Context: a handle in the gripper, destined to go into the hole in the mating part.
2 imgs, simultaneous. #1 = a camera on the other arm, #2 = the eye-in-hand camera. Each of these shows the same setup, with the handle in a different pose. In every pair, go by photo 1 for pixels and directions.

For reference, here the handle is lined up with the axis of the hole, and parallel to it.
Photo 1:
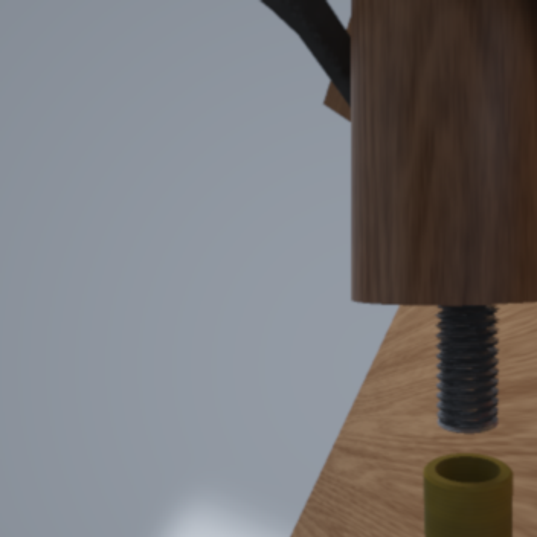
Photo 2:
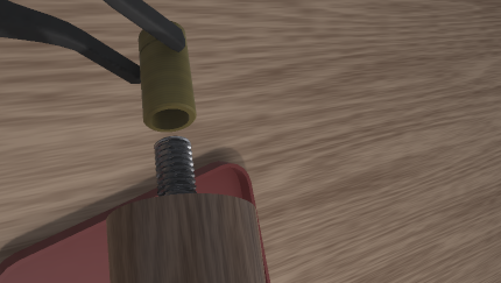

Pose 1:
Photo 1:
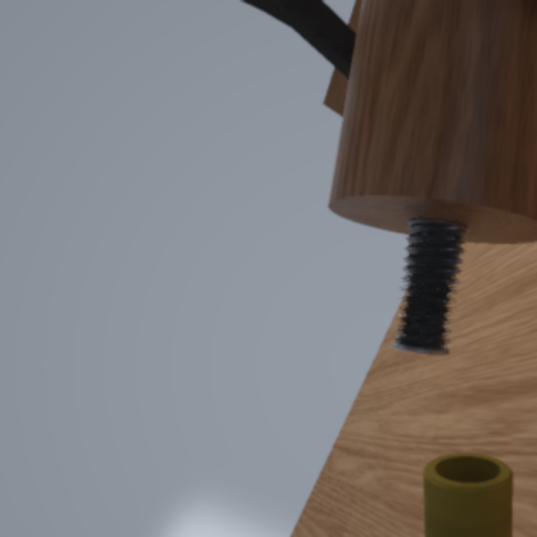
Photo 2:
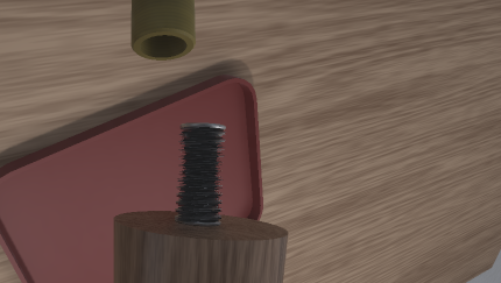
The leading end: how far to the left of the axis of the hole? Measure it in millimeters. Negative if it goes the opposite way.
6.0
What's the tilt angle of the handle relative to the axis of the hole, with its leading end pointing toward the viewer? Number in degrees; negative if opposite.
5.6
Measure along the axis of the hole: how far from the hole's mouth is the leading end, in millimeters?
15.2 mm

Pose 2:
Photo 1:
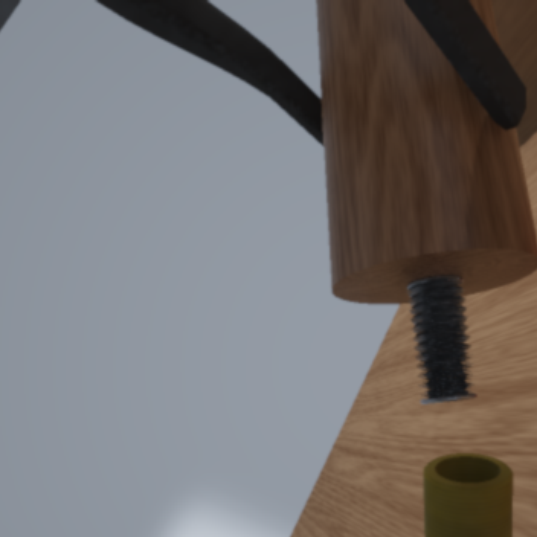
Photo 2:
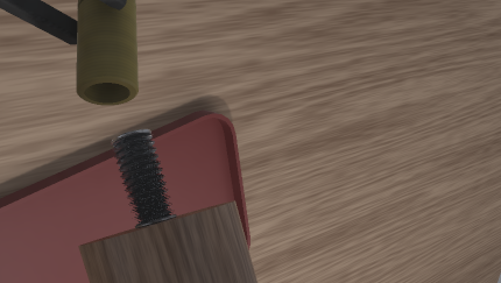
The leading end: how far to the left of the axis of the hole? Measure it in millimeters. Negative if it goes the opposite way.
2.4
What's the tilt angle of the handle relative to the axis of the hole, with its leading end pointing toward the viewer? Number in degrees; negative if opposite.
14.7
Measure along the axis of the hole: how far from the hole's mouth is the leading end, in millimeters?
8.1 mm

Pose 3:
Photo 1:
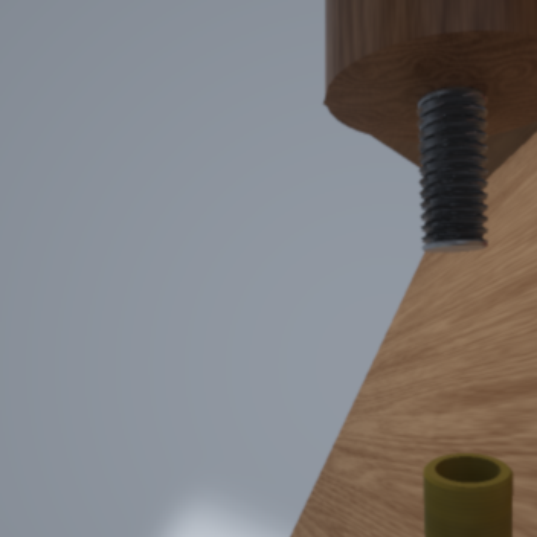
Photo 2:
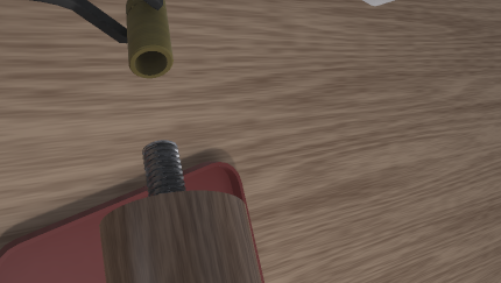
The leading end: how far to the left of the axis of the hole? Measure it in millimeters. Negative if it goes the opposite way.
1.4
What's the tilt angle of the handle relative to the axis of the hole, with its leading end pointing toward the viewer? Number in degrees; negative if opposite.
4.7
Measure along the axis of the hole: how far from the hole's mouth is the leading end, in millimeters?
28.0 mm

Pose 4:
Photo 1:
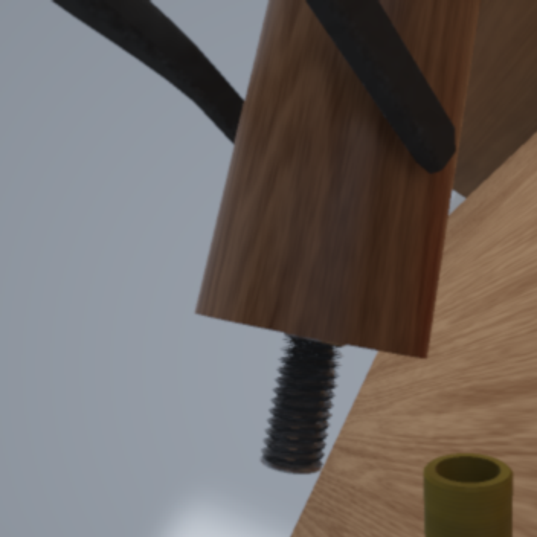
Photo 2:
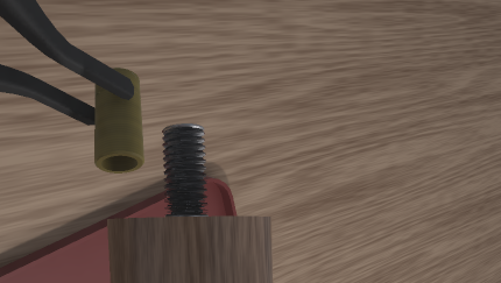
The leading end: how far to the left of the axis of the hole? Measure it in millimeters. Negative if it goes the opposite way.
22.6
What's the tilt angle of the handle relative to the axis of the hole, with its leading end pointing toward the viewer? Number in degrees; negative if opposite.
8.6
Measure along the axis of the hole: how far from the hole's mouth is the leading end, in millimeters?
2.3 mm
